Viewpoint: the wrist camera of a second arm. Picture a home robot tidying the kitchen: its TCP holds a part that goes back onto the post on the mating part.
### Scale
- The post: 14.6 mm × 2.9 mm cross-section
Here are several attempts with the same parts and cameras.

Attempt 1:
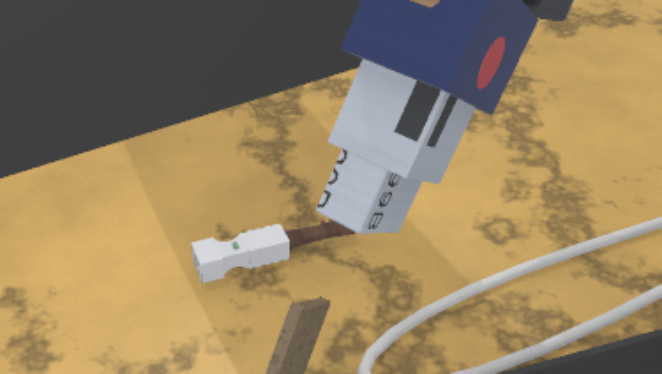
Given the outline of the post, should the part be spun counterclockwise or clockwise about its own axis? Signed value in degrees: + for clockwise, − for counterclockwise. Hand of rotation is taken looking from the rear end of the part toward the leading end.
-0.4
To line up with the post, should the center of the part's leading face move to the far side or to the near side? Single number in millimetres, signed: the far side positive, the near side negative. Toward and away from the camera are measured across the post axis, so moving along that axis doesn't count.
2.2
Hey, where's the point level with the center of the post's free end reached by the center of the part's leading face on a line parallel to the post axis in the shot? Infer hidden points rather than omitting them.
[326, 309]

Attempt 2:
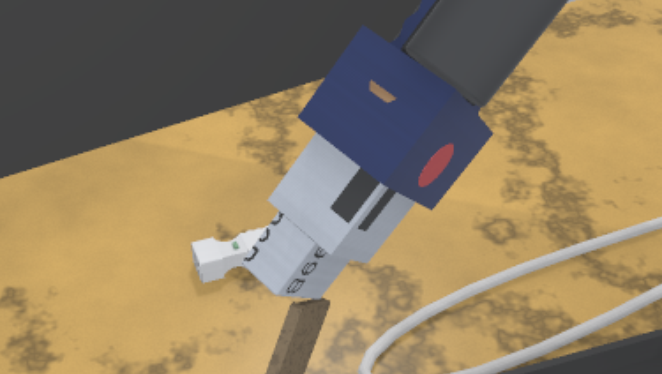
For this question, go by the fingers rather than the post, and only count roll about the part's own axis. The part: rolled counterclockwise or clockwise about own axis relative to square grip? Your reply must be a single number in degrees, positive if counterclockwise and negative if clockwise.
-30.1
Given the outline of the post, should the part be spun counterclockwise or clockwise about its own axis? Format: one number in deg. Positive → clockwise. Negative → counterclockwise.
-1.7
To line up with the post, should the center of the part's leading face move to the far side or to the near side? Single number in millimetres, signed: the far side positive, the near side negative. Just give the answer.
4.4
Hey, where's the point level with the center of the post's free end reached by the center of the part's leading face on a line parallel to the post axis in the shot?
[277, 294]

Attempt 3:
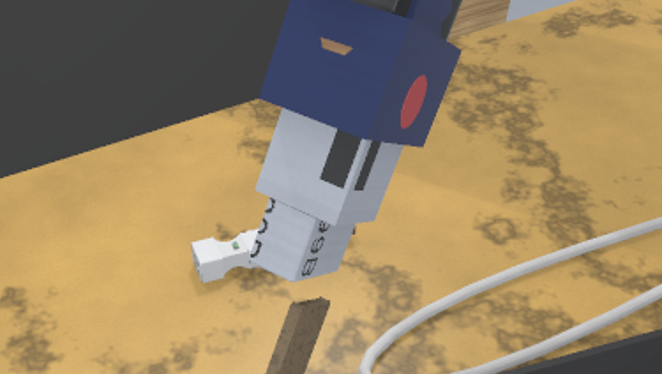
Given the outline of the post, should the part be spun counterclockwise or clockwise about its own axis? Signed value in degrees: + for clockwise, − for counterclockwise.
2.2
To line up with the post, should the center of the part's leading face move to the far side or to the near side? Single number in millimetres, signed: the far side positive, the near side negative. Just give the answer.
9.3
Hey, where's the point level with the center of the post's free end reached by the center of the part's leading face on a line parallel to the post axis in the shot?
[281, 302]

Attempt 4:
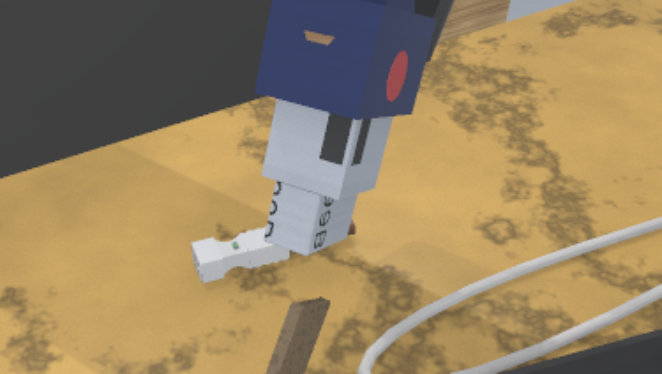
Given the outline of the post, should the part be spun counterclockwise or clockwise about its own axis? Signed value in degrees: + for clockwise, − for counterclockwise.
3.9
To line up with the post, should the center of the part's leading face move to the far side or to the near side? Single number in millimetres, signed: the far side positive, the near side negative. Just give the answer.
-5.6
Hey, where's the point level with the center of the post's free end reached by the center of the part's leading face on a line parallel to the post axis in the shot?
[289, 286]

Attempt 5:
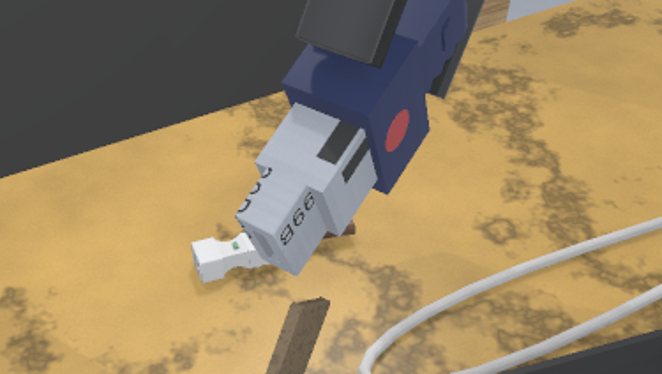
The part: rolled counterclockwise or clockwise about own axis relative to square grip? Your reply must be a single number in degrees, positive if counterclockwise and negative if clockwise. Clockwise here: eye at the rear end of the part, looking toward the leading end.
-0.5
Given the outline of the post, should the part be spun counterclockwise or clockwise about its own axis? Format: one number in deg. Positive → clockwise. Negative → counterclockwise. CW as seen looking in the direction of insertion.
0.0
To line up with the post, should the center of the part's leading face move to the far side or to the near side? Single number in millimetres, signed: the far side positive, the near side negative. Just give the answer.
-4.7
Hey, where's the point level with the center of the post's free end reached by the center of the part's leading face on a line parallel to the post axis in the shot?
[257, 276]

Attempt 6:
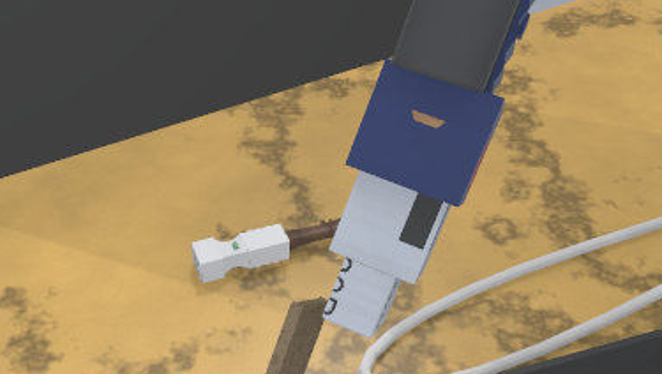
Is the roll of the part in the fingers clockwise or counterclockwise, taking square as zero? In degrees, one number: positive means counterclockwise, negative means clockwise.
0.0
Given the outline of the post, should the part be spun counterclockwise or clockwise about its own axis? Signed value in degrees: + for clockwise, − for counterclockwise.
13.3
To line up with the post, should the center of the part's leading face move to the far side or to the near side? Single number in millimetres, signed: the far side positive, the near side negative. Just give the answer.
4.1
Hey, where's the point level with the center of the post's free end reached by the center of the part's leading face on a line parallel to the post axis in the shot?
[353, 322]

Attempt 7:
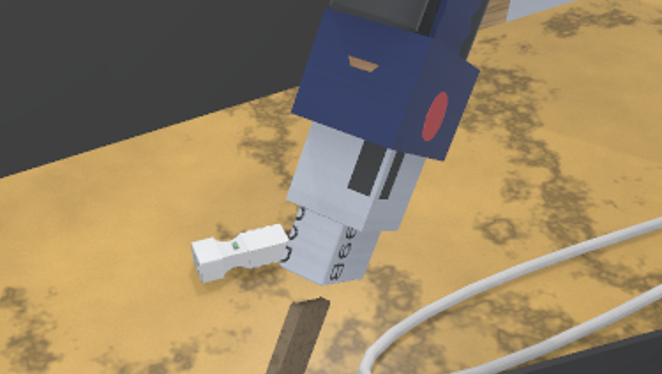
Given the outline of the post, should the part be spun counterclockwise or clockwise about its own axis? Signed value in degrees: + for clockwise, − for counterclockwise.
0.0
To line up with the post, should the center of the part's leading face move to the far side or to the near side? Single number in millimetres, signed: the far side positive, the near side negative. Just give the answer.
0.0
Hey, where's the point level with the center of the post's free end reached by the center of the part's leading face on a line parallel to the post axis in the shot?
[312, 301]

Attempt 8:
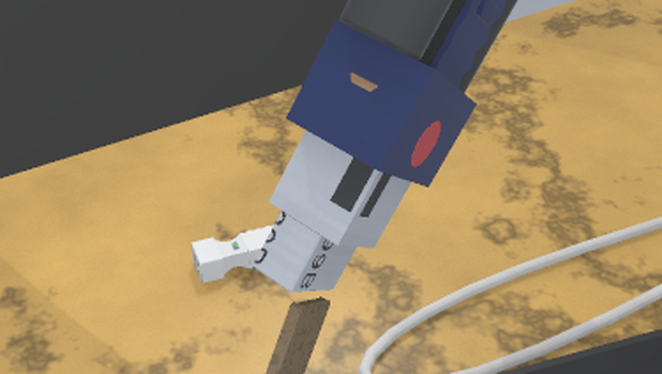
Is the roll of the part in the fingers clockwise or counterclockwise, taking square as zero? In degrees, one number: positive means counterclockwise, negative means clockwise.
0.0
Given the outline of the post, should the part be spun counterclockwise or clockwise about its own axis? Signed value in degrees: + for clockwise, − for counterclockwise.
0.0
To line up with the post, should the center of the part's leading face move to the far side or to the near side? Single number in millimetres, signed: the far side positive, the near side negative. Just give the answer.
-0.6
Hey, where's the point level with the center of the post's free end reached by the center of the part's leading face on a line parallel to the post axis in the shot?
[289, 292]
